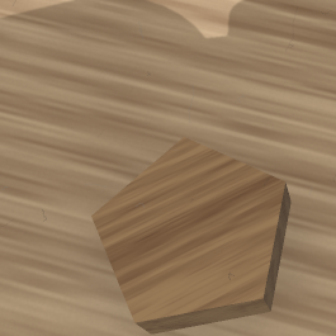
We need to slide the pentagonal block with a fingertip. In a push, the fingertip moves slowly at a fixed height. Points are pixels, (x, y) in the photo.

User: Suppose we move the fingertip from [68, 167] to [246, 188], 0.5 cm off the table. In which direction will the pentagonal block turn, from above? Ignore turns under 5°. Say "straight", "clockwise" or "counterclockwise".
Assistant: clockwise
